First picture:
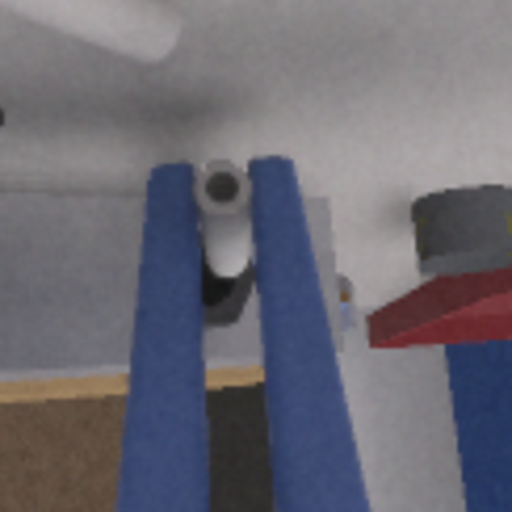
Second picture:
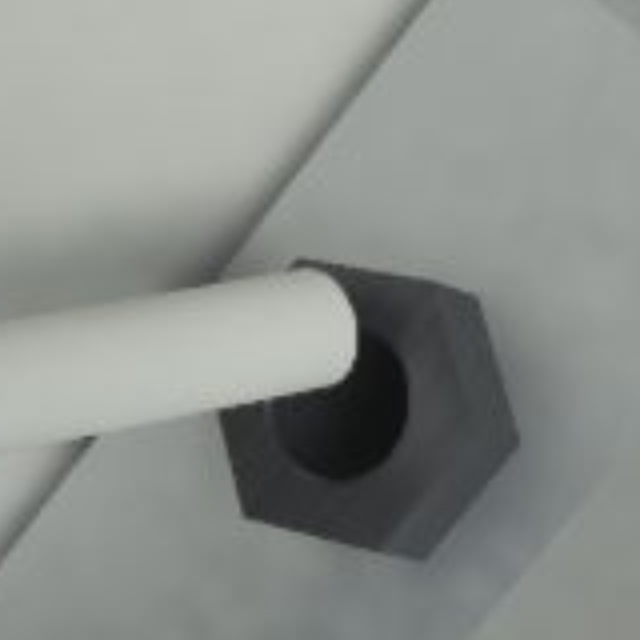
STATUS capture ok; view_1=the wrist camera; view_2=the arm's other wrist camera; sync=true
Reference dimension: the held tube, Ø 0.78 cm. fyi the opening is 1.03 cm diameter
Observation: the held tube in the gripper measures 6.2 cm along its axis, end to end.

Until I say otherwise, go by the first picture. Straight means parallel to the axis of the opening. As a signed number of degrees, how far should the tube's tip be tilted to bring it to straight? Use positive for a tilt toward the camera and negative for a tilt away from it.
+21°
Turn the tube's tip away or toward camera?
toward
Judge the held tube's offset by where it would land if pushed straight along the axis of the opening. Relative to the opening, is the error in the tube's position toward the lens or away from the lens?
Away from the lens
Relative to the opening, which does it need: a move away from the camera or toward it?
toward
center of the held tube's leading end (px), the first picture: (228, 256)
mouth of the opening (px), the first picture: (208, 275)
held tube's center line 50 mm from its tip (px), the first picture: (223, 204)
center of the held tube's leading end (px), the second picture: (313, 327)
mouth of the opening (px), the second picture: (335, 401)
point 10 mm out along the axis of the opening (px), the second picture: (251, 379)
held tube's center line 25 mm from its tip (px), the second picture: (17, 385)
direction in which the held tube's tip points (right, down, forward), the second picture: [0.85, -0.08, 0.52]
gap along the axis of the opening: 3 mm
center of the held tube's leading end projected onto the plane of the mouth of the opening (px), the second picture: (334, 333)
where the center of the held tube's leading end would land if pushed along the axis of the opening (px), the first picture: (223, 258)
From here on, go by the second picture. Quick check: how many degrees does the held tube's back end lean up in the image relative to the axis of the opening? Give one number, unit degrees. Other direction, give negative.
-20
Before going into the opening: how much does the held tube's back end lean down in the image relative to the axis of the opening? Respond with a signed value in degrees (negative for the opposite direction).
+20
